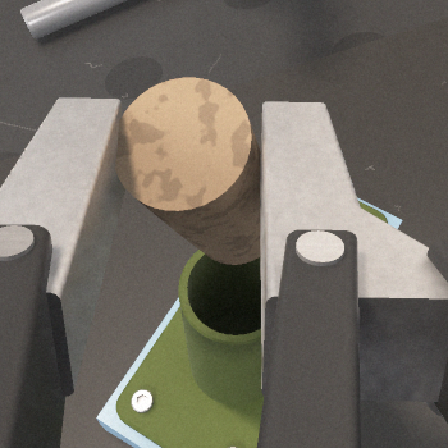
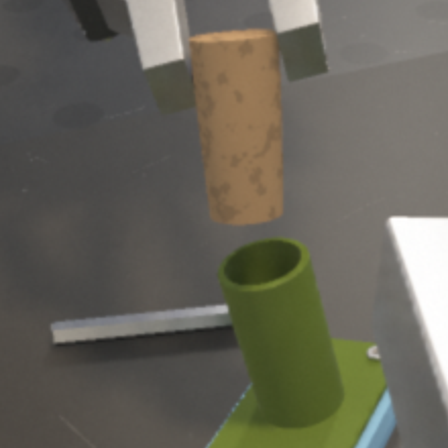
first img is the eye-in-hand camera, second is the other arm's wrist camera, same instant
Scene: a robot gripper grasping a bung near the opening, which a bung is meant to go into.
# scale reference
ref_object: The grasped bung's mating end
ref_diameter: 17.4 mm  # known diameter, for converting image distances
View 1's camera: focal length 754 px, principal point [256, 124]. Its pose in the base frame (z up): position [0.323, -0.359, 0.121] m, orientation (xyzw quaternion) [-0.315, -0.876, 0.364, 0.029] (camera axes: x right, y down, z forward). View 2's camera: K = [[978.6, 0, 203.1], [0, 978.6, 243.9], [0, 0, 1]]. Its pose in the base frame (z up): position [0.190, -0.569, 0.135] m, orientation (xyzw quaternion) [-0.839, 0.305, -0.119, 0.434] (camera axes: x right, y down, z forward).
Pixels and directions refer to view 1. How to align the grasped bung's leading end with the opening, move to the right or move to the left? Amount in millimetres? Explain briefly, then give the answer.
Tip at [235, 219], opening at [235, 287]
Gap along the axis ≈ 16.1 mm
Pushed straight in, it lands at [236, 259]
Its miss has a component of 0.2 px to the right
Scale that way ≈ 5.27 px/mm
Offset = 0.2 / 5.27 = 0.0 mm
=> 0.0 mm
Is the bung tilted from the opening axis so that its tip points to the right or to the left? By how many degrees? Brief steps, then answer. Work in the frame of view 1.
Tip at [235, 219]
30 mm back along its center line: [195, 162]
If it were straight, that would be at [235, 120]
The difference has a component of 39.9 px to the left
At about 7.14 px/mm, that's 39.9 / 7.14 = 5.6 mm
Its back end leans asin(5.6 / 30) = 11° that way, so its tip points to the right
=> 11° right
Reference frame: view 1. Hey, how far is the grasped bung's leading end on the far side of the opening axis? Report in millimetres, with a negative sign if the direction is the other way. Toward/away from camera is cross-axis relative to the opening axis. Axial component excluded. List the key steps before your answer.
View 1: tip at [235, 219], opening at [235, 287]
View 2: tip at [246, 213], opening at [262, 262]
Let g be the gap along the axis, d the offset away from view 1's camera, and s the offset to the right in view 1
s ≈ 0.0 mm
In view 1 it looks 11.5 mm out along the axis: 0.39 g + 0.92 d = 11.5
In view 2 it looks 10.9 mm out along the axis: 0.86 g - 0.51 d + 0.03 s = 10.9
Solving: g = 16.1 mm, d = 5.7 mm
=> 5.7
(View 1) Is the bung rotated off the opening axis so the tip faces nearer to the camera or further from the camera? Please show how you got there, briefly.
Tip at [235, 219]
30 mm back along its center line: [195, 162]
If it were straight, that would be at [235, 120]
The difference has a component of 36.8 px nearer to the camera
At about 5.94 px/mm, that's 36.8 / 5.94 = 6.2 mm
Its back end leans asin(6.2 / 30) = 12° that way, so its tip points further from the camera
=> Further
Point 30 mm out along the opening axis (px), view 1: [235, 210]
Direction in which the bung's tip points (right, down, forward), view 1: [0.16, 0.38, 0.91]
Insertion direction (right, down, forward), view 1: [-0.02, 0.57, 0.82]
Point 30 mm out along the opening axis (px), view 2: [229, 146]
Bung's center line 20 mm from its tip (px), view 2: [240, 122]
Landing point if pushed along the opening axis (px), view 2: [264, 275]
